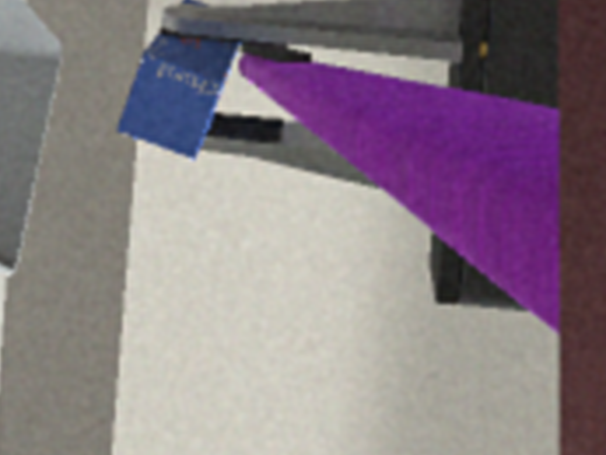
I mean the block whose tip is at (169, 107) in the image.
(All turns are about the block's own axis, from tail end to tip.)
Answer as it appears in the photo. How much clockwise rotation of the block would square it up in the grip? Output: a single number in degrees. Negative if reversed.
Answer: -15
